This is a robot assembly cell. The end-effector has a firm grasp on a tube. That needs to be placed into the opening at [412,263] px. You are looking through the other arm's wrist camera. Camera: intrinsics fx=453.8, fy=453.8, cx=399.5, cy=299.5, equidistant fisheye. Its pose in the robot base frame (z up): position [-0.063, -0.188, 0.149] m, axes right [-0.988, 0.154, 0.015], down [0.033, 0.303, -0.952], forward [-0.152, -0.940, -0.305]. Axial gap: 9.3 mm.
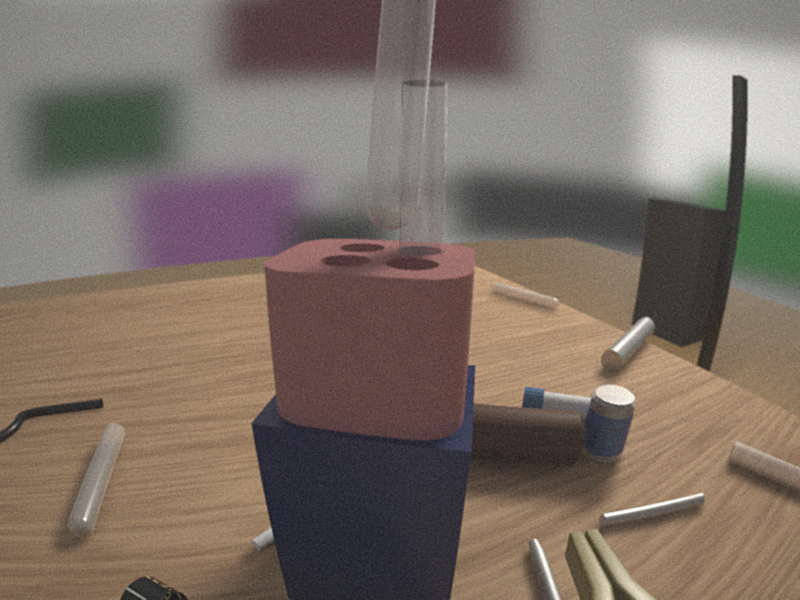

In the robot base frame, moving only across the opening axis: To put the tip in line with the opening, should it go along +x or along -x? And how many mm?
6.1 mm -x
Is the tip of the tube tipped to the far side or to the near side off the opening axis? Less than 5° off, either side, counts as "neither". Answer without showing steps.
neither
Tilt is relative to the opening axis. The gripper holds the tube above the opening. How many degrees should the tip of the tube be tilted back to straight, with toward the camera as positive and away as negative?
-2°
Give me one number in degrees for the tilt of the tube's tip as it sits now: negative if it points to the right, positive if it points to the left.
+4°
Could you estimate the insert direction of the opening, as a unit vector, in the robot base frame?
[0.00, 0.00, -1.00]
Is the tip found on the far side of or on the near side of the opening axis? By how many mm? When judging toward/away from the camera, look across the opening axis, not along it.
3.8 mm to the near side
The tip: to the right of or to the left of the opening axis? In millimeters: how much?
5.5 mm left
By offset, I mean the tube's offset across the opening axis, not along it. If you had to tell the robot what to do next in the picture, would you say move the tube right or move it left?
I'd say move it right.
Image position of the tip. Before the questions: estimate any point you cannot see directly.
(389, 228)
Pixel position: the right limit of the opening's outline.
(439, 264)
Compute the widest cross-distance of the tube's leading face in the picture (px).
10
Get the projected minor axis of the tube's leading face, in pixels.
1
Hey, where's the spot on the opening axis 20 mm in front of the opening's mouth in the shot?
(414, 182)
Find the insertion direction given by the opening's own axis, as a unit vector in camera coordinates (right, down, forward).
[-0.01, 0.95, 0.30]
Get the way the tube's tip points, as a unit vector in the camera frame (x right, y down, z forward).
[-0.08, 0.96, 0.26]
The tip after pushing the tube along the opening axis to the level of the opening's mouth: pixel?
(389, 267)
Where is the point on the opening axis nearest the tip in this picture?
(413, 226)
